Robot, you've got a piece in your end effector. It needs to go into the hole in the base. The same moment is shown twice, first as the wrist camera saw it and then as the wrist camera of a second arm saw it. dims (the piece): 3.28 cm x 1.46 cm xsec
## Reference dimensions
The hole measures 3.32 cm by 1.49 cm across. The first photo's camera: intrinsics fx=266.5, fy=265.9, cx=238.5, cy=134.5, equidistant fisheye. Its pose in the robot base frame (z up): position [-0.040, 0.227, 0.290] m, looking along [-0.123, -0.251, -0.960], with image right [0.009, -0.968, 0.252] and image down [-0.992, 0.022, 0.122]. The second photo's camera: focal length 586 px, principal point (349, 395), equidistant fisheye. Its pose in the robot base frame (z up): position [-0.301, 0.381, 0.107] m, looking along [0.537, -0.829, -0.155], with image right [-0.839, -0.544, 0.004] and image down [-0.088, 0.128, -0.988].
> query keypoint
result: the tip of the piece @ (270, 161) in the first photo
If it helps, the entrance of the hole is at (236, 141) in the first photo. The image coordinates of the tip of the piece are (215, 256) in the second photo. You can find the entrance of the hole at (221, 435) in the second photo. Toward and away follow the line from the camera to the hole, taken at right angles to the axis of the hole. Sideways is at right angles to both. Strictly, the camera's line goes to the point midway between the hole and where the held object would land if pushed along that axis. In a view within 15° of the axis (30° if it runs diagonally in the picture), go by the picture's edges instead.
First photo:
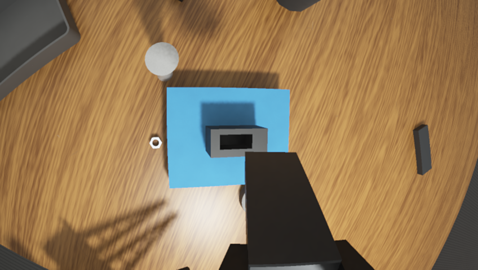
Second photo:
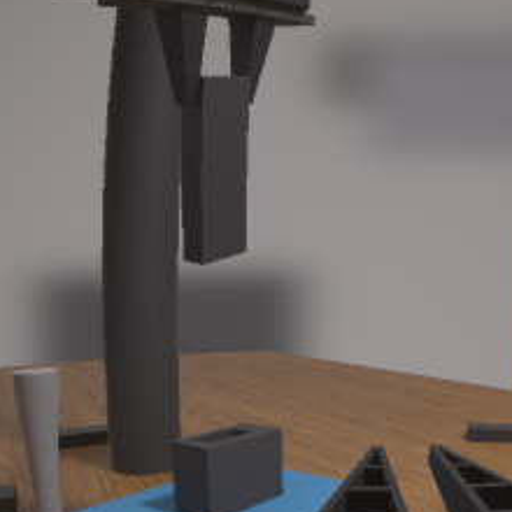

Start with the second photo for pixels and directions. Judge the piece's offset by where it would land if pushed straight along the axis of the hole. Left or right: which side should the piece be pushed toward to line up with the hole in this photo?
right

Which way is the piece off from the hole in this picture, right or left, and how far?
Left, 1.8 mm

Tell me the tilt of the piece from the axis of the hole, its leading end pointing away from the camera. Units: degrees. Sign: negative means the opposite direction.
20

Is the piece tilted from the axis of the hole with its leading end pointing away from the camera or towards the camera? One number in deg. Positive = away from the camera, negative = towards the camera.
20

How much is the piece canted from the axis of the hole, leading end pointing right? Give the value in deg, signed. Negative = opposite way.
1

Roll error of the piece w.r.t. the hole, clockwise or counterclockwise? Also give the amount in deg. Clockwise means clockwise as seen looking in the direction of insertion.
counterclockwise, 2°
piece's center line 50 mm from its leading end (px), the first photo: (279, 207)
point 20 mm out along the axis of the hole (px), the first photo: (241, 145)
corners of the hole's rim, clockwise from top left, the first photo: (219, 134), (252, 134), (252, 148), (219, 149)
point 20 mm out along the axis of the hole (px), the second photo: (220, 398)
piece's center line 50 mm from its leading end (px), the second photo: (215, 162)
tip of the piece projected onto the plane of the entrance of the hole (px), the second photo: (218, 435)
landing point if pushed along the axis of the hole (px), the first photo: (234, 140)

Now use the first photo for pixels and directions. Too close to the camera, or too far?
Too close.

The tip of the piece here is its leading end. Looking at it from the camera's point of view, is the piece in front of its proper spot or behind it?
front

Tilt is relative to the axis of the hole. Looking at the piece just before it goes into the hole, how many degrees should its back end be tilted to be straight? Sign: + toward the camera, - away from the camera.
-6°
